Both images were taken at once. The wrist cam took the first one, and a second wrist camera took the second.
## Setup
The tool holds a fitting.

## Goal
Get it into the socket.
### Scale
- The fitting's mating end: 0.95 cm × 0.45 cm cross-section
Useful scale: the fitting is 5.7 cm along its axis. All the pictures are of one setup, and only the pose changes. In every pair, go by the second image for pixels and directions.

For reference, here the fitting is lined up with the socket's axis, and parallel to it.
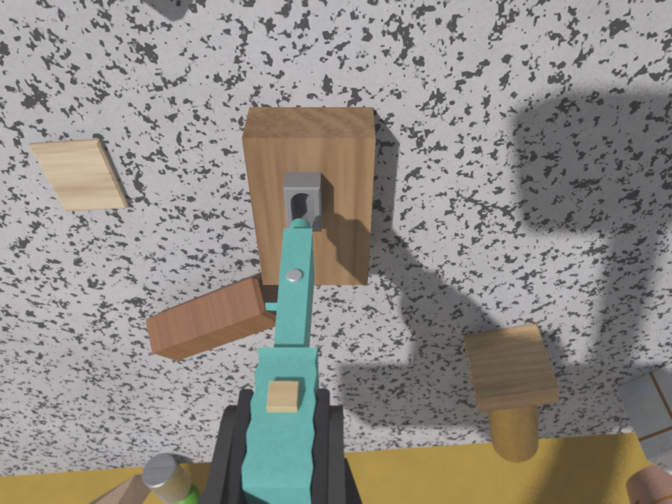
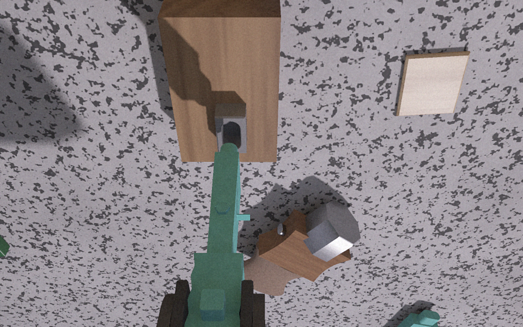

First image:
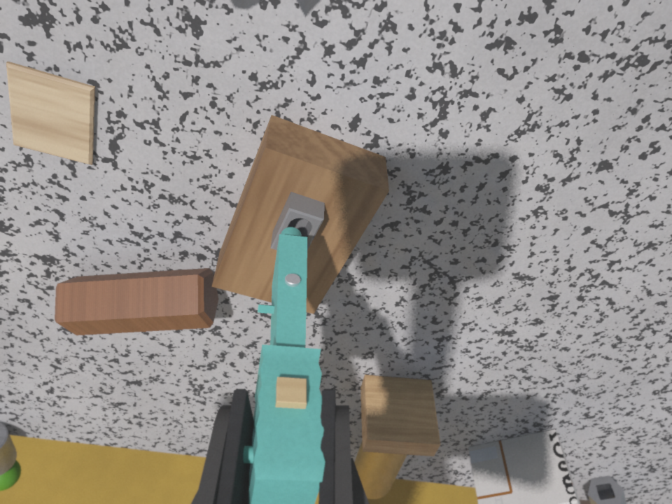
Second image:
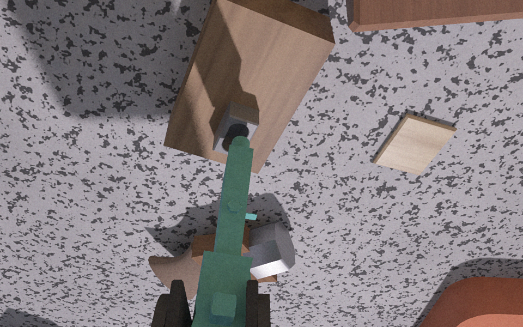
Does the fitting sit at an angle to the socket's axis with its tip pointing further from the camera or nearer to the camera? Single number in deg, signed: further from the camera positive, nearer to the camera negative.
-3.8
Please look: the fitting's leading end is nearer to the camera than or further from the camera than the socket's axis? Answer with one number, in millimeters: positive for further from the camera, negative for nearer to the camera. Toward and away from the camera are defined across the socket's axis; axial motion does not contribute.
0.4
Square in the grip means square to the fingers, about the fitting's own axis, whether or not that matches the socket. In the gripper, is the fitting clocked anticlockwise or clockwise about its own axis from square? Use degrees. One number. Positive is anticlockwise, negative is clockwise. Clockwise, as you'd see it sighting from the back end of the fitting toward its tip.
-10.5
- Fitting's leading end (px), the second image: (239, 148)
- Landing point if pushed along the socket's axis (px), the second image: (240, 140)
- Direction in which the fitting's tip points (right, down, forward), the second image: [0.06, -0.74, 0.67]
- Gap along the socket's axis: 3.2 mm

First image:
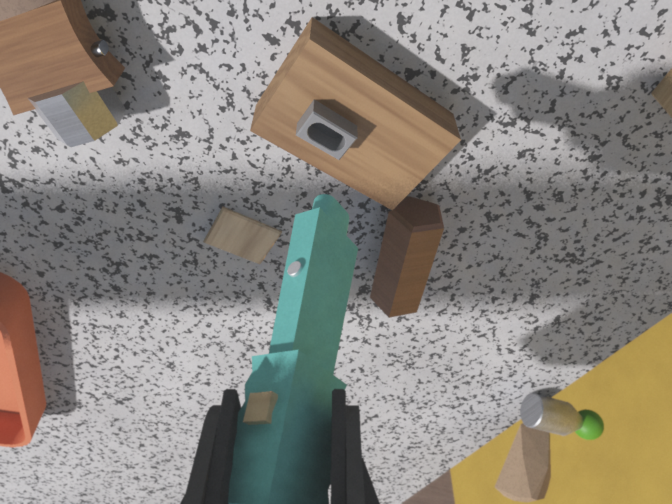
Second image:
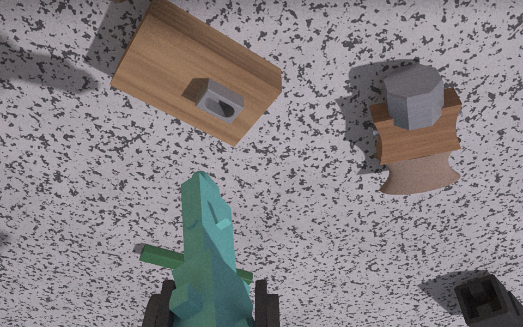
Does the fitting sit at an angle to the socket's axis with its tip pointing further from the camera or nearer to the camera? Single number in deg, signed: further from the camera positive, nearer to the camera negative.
13.1
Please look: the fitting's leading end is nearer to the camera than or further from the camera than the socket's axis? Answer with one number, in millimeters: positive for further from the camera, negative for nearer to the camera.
2.6
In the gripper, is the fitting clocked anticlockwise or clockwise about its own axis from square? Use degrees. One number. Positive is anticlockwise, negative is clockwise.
32.5
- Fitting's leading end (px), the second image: (205, 183)
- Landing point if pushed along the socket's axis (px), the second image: (214, 113)
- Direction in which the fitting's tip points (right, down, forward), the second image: [-0.14, -0.52, 0.84]
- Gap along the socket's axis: 30.2 mm

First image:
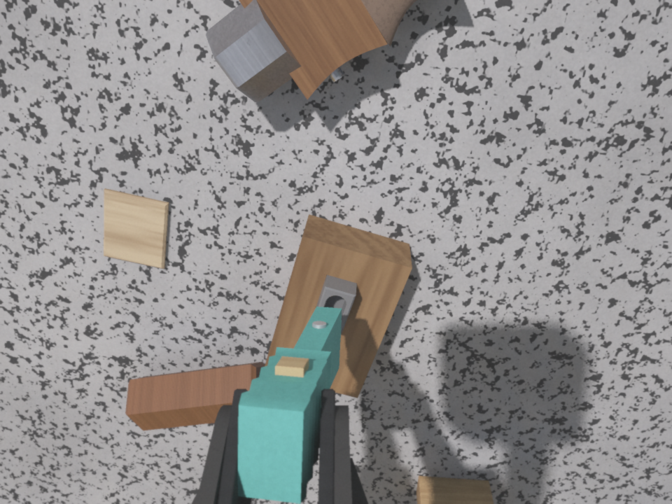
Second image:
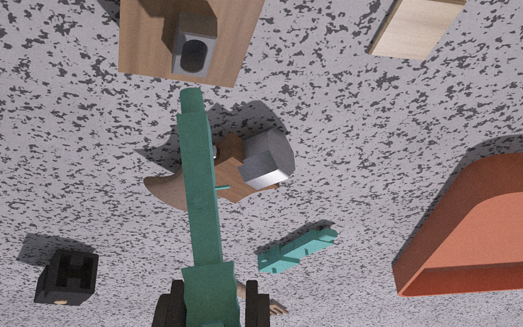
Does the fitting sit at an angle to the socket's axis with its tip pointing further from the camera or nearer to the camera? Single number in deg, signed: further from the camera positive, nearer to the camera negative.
-18.6
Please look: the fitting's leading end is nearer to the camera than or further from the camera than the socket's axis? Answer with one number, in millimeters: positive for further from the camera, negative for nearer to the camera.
1.5
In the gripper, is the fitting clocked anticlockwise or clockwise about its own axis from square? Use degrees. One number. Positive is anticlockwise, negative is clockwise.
-2.4
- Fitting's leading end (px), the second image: (191, 95)
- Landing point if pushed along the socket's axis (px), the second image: (192, 61)
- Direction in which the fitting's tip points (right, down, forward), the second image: [-0.13, -0.97, 0.19]
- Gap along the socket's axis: 9.3 mm

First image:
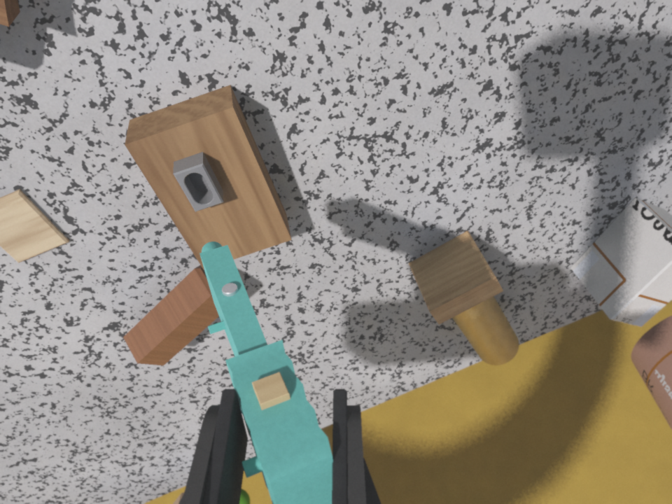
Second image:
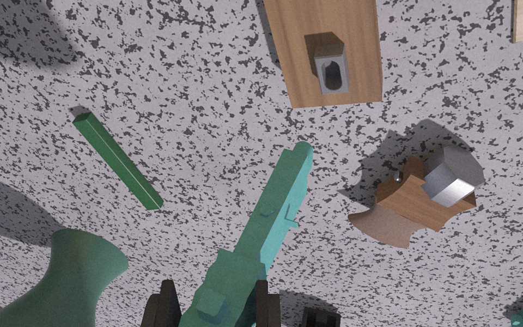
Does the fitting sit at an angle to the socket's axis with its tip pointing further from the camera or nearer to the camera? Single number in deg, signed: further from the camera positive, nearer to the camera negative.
-3.5
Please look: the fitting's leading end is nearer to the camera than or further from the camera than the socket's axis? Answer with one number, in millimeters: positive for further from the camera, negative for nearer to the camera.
2.3
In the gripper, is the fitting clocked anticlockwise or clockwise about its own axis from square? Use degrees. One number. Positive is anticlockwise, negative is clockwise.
3.7
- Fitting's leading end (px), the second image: (304, 154)
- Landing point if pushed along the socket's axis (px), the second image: (318, 80)
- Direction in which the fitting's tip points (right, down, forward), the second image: [0.40, -0.70, 0.59]
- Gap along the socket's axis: 30.5 mm
